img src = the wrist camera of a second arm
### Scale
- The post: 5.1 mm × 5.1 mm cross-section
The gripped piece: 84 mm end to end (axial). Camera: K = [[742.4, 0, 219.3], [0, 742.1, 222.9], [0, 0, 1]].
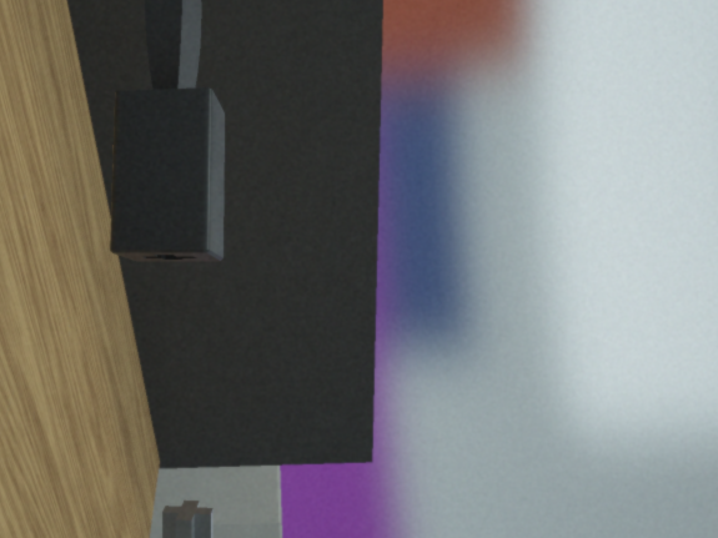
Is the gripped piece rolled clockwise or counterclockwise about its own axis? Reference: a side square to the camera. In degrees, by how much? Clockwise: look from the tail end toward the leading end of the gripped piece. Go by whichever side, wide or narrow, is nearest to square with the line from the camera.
13 degrees clockwise

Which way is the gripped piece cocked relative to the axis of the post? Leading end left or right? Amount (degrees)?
1 degree left

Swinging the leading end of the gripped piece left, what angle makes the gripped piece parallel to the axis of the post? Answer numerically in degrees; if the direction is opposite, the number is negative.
-1

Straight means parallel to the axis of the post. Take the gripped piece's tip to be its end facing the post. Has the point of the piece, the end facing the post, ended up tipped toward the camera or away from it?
Toward the camera

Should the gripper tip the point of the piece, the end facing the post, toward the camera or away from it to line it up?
Away from it

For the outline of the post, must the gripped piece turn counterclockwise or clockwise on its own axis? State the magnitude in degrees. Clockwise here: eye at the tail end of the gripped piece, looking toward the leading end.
2 degrees counterclockwise

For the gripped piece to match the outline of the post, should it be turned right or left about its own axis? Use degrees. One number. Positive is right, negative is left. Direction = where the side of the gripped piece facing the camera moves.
2

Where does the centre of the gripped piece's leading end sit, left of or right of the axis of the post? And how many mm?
2 mm left

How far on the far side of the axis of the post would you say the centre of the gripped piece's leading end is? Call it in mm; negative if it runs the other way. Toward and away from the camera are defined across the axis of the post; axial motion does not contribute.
0

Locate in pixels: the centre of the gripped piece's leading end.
(169,257)

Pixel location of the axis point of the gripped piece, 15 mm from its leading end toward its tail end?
(172,119)

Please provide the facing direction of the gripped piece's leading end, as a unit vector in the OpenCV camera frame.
[-0.01, 0.99, -0.14]

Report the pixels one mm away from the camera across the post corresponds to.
3.8

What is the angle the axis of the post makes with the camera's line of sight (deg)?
68

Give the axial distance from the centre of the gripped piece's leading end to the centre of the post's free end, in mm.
27

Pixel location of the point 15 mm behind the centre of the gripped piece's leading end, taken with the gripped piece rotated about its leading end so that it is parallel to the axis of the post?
(168,114)

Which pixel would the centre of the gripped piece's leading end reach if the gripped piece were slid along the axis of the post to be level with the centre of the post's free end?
(170,508)

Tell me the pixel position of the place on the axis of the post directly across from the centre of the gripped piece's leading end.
(187,257)
